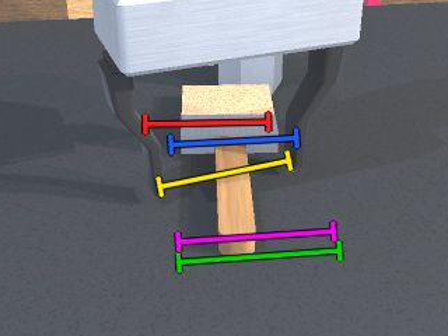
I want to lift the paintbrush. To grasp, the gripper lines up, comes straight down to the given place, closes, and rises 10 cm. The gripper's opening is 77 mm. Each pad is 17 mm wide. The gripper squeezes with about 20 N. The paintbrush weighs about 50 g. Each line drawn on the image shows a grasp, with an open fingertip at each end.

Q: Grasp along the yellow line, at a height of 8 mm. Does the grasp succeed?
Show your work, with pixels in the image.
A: Open fingertips: [159, 186] and [288, 160]
Way in: clear.
The fingers overlap it by 4 mm from their tips.
Width at the pads: 24 mm
Once gripped, the pads press on it head-on.
Weight: about 50 g
Center of mass: [229, 139], 39 mm horizontally from the middle of where it's gripped
The pads can hold that.
Answer: Yes
